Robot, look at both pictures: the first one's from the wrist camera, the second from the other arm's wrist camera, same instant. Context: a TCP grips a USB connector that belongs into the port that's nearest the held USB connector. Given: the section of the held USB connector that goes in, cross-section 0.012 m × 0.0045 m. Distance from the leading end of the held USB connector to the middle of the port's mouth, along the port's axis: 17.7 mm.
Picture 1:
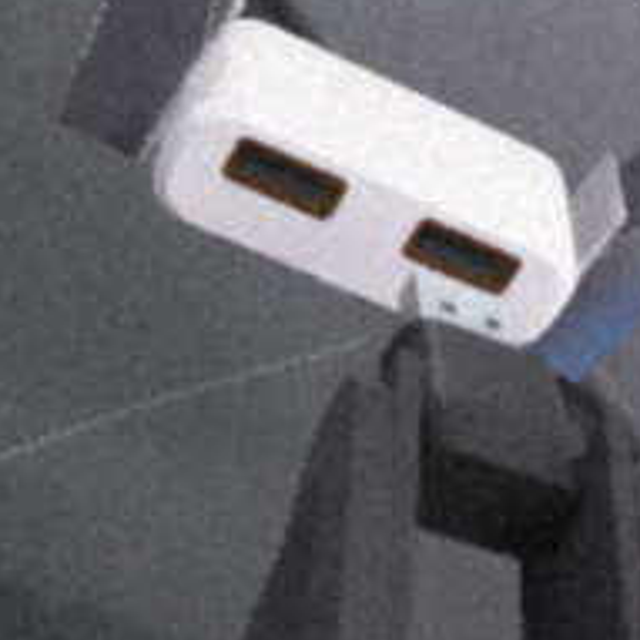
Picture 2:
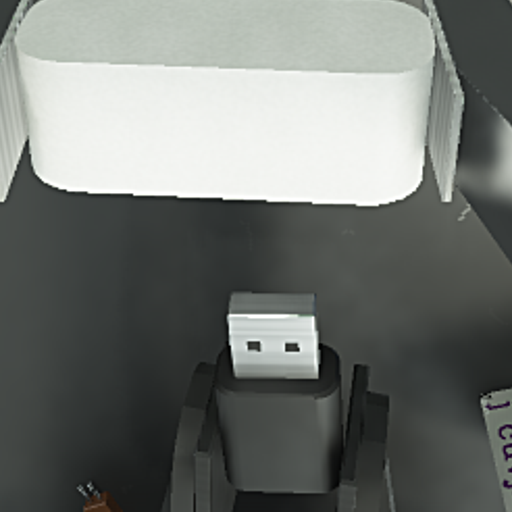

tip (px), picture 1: (455, 299)
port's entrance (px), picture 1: (462, 257)
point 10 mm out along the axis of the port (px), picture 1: (464, 307)
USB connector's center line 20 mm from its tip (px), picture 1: (475, 420)
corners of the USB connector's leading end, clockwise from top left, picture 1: (415, 265), (513, 301), (493, 332), (396, 296)
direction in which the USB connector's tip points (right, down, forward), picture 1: [-0.11, -0.57, 0.82]
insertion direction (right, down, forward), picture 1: [-0.03, -0.56, 0.83]
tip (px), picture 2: (271, 303)
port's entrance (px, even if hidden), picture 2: (307, 178)
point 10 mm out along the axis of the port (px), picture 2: (305, 235)
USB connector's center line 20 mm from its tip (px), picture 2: (280, 406)
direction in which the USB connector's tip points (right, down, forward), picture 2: [-0.07, -0.89, -0.45]
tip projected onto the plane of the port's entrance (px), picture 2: (272, 203)
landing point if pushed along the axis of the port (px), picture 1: (451, 209)
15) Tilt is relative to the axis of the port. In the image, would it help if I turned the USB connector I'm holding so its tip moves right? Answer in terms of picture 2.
Yes
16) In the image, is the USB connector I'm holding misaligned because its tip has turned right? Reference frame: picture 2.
No
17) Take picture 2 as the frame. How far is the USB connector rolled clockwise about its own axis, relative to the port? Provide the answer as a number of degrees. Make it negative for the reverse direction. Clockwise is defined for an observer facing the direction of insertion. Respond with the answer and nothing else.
-0.9
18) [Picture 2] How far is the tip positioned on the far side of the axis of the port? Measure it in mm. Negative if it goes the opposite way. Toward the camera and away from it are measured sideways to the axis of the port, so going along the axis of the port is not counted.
-5
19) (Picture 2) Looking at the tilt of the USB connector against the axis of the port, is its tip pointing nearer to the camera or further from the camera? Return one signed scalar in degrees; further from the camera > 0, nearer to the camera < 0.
1.9
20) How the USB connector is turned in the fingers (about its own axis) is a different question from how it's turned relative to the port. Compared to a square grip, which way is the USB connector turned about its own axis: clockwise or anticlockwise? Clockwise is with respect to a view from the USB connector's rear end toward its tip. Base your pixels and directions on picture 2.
clockwise
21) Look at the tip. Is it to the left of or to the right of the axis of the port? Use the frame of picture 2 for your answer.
left
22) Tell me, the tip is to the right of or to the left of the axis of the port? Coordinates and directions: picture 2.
left
